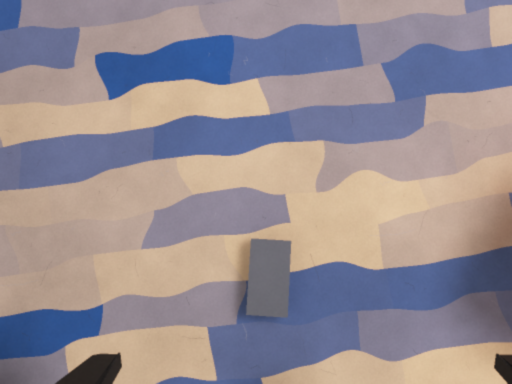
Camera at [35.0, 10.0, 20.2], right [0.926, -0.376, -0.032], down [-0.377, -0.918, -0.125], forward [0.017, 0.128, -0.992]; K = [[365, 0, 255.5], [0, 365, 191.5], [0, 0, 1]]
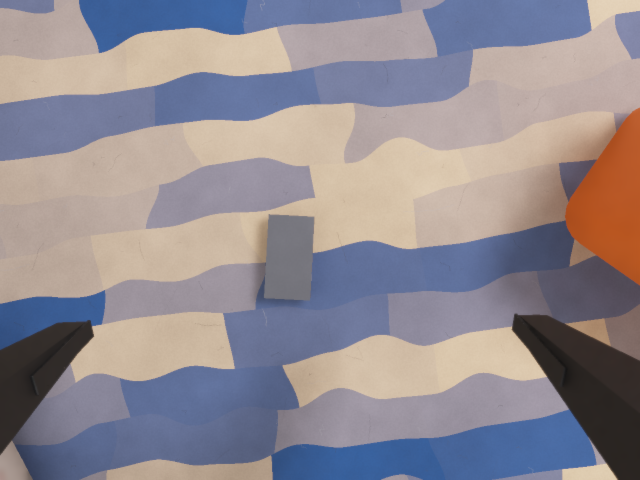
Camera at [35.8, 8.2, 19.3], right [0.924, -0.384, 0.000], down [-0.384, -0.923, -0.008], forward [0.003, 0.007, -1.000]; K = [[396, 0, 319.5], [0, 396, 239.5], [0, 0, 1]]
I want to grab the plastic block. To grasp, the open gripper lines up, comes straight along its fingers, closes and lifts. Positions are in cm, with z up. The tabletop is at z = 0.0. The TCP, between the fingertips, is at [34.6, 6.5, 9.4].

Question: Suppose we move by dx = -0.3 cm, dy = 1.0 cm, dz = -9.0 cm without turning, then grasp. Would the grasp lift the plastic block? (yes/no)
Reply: yes

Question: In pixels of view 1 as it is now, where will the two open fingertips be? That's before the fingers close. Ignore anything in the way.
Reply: [177, 287] and [375, 286]
